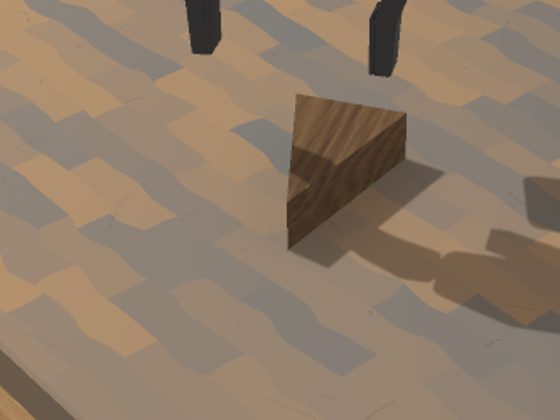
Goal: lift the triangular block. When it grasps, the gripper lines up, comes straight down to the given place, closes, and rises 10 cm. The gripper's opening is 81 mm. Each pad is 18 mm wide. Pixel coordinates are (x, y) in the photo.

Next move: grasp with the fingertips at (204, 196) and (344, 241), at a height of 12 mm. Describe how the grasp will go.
It's held firmly, and lifts cleanly.
